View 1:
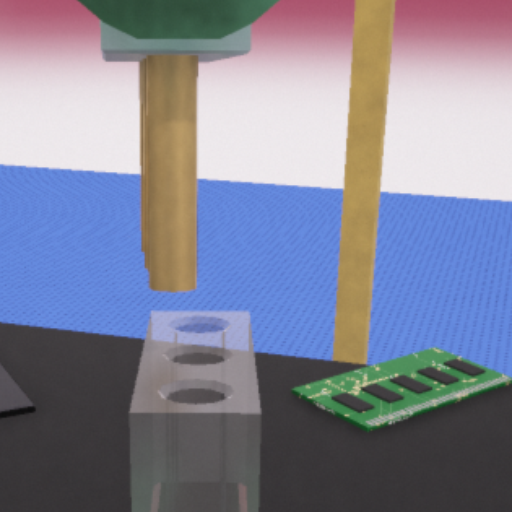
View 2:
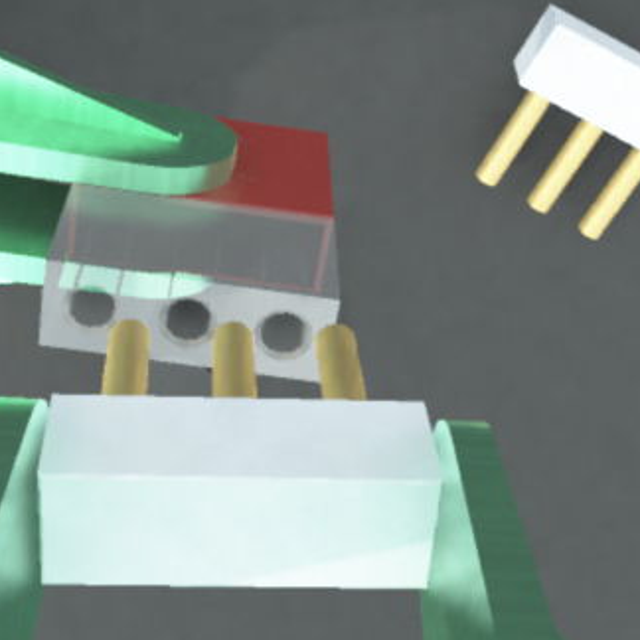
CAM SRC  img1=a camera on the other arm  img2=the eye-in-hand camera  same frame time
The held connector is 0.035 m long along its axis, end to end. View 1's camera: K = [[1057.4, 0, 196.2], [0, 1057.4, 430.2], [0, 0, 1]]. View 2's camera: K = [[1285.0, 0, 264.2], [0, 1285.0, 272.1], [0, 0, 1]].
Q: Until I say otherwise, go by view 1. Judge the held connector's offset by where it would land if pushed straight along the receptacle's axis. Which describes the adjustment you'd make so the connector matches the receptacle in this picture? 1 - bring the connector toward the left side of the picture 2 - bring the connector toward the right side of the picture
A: 2
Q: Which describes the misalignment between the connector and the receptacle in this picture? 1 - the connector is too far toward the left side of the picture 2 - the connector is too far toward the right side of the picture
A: 1
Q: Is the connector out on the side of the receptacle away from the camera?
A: Yes
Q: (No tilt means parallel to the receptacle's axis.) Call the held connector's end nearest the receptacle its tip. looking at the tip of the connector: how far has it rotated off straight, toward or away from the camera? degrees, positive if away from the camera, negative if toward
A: -3°
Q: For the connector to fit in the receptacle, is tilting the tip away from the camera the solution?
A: Yes
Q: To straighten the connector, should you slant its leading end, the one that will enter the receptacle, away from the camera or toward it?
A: away
